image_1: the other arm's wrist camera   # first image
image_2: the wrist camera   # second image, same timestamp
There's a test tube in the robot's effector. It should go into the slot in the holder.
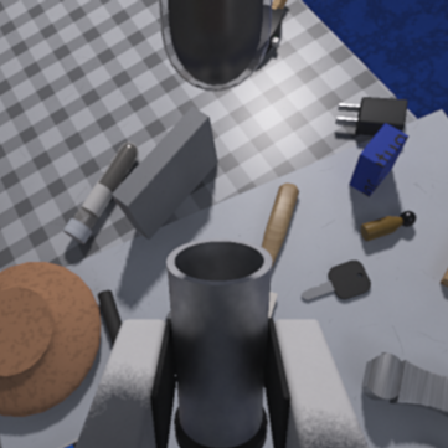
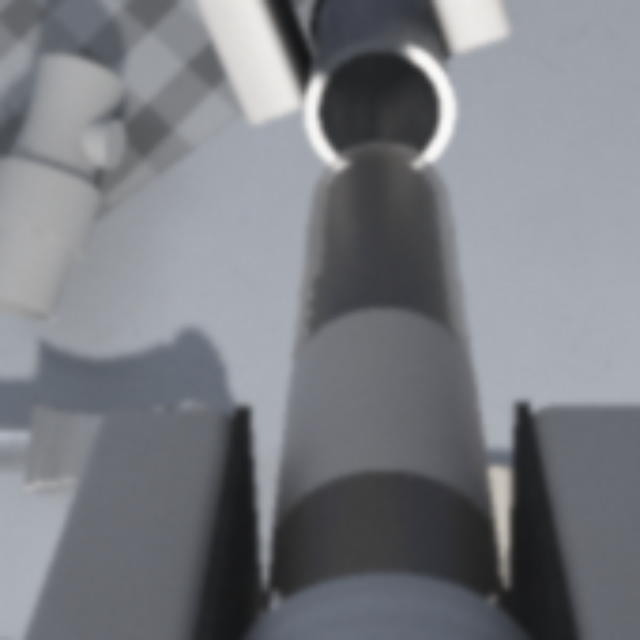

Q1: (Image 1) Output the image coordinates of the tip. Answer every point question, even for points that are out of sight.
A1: [216, 90]

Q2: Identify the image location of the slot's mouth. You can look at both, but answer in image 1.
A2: [219, 259]

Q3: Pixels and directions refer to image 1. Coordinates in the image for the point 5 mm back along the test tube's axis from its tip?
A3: [215, 53]

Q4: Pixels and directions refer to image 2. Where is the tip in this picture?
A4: [380, 188]

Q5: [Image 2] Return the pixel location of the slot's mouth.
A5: [379, 112]

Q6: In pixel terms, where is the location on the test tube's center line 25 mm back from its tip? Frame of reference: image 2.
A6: [381, 282]

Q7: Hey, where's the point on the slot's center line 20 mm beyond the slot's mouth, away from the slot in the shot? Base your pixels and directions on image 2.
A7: [380, 164]

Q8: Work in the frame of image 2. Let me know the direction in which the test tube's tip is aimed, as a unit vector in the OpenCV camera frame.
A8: [0.02, -0.48, 0.88]

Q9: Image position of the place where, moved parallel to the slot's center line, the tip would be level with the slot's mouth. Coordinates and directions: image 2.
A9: [379, 108]

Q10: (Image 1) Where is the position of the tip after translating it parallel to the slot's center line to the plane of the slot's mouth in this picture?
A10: [218, 260]

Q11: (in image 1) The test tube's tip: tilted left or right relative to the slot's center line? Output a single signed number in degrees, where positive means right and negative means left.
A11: 0

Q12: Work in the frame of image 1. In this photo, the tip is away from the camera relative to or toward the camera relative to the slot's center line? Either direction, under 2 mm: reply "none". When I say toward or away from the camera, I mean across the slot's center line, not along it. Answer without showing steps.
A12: none

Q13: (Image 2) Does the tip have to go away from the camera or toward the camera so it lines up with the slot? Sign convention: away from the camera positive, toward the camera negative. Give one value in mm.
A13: +1
